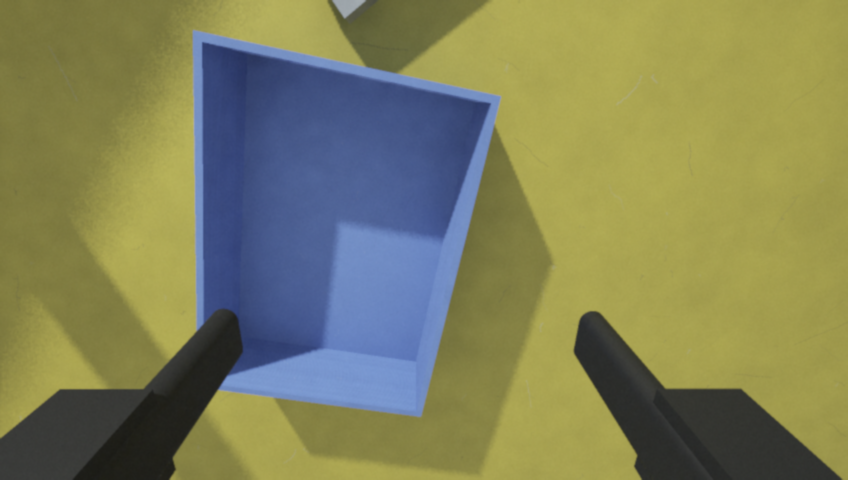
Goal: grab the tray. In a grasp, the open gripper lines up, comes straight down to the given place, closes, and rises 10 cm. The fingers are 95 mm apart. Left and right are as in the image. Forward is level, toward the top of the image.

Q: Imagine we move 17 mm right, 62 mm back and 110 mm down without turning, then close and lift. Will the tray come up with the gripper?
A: No.

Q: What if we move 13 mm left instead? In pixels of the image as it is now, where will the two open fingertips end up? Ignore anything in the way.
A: [196, 332] and [531, 334]

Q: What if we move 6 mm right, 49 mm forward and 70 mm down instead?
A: [310, 130] and [539, 134]
